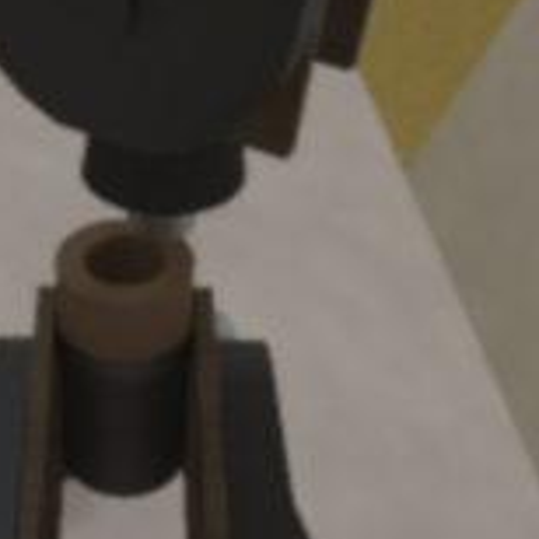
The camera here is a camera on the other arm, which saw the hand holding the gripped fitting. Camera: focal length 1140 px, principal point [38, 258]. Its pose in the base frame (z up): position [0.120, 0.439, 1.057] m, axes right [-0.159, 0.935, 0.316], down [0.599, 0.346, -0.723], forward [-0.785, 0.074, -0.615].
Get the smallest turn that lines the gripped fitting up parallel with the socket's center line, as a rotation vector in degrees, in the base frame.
[1, 1, 0]

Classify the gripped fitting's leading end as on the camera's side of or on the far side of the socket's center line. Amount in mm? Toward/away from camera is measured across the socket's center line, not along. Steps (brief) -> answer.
Tip at [160, 222], socket at [124, 259]
Gap along the axis ≈ 1.6 mm
Pushed straight in, it lands at [160, 238]
Its miss has a component of 21.8 px away from the camera
Scale that way ≈ 7.45 px/mm
Offset = 21.8 / 7.45 = 2.9 mm
=> 2.9 mm to the far side

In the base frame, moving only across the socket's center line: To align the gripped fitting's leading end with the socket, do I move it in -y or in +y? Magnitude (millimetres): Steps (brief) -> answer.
Move right ≈ -2.8 mm, along [-0.08, 0.93, 0.36]
Move away from the camera ≈ -2.9 mm, along [-1.00, -0.07, -0.02]
y: -2.8 × 0.93 + -2.9 × -0.07 = -2.4 mm
=> 2.4 mm -y

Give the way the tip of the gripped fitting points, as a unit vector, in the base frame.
[0.01, 0.35, -0.94]

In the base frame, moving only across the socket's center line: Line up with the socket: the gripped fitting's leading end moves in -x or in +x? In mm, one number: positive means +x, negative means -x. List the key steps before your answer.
Move right ≈ -2.8 mm, along [-0.08, 0.93, 0.36]
Move away from the camera ≈ -2.9 mm, along [-1.00, -0.07, -0.02]
x: -2.8 × -0.08 + -2.9 × -1.0 = 3.1 mm
=> 3.1

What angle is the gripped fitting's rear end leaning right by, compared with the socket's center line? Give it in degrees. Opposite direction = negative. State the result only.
1

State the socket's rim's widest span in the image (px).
80

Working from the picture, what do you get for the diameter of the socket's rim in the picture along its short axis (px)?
49

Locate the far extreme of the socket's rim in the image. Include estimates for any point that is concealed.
[125, 235]

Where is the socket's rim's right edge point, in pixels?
[165, 260]

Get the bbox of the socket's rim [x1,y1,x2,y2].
[84, 235, 164, 284]

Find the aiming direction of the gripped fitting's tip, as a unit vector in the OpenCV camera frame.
[0.03, 0.81, 0.59]
